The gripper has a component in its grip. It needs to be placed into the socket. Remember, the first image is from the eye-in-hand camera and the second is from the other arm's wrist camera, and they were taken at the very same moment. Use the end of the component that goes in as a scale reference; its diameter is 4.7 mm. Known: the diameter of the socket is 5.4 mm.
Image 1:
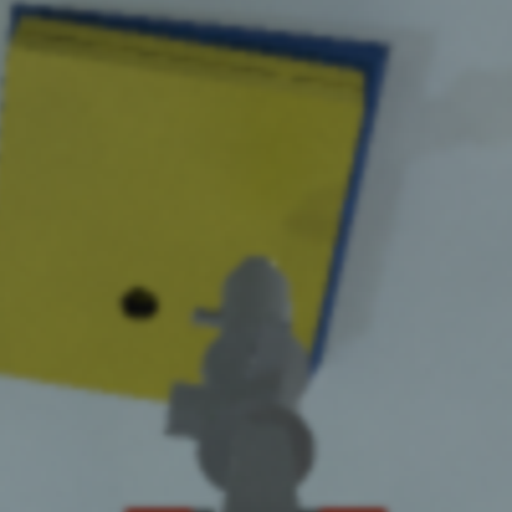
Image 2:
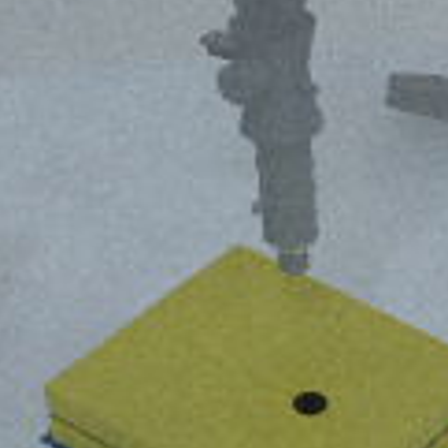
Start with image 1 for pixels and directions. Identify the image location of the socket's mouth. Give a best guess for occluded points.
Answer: (139, 304)

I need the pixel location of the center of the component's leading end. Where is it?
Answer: (255, 271)

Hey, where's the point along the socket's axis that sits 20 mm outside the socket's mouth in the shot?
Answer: (123, 387)

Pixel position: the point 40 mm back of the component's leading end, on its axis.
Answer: (255, 443)

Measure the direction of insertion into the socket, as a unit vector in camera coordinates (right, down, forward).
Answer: [0.04, -0.44, 0.90]

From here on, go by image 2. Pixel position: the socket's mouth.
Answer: (310, 403)

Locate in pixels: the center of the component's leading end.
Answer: (293, 267)

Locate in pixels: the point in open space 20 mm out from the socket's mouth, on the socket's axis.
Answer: (307, 297)

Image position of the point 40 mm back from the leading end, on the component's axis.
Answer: (272, 32)

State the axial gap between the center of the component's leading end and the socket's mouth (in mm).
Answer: 10 mm

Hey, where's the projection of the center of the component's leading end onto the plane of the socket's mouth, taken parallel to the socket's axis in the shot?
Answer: (295, 319)

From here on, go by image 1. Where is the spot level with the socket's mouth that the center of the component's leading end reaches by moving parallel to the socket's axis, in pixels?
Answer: (258, 231)

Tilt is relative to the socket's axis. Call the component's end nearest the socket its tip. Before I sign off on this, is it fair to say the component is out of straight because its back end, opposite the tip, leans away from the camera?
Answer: No

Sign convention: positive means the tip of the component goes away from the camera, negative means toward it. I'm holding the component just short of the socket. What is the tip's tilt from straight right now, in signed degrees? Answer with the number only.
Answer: 4

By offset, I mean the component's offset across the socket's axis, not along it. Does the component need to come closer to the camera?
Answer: No.

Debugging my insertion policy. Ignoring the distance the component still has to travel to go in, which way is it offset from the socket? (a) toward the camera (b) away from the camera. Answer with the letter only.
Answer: a

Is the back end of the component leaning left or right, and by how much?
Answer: Right, 2°

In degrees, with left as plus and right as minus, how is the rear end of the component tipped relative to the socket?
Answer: -2°

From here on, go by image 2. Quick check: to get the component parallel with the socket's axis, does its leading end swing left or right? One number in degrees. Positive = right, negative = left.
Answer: -2
